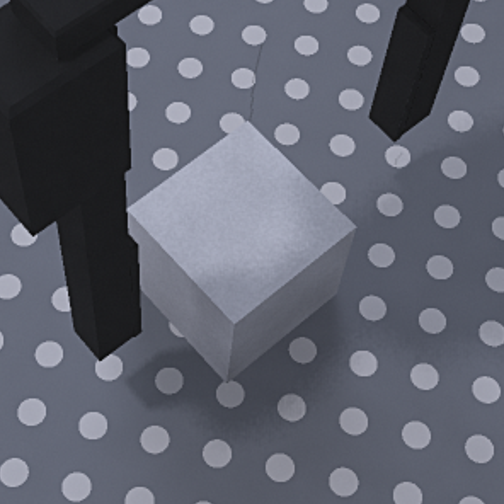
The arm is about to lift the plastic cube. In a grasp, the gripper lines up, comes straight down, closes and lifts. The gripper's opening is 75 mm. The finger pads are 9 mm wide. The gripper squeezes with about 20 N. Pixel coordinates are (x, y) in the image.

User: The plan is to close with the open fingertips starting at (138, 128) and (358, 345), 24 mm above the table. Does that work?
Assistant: Yes.
